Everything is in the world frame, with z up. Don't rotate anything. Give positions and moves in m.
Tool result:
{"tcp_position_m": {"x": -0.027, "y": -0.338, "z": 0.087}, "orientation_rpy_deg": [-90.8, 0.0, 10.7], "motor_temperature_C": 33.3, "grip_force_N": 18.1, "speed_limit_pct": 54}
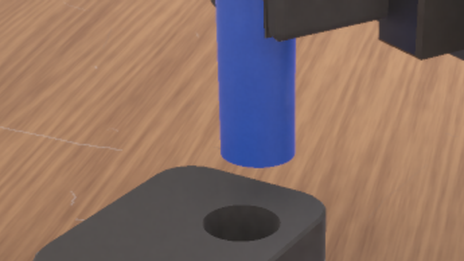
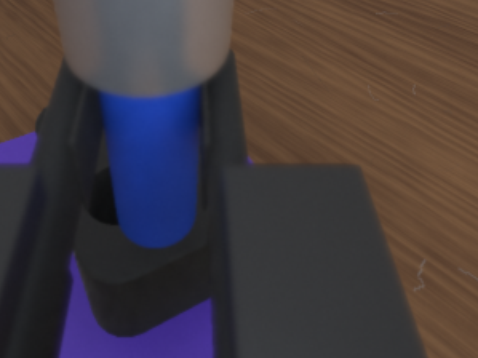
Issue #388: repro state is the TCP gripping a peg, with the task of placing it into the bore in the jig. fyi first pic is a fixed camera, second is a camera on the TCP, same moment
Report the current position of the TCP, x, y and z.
{"x": -0.027, "y": -0.338, "z": 0.087}
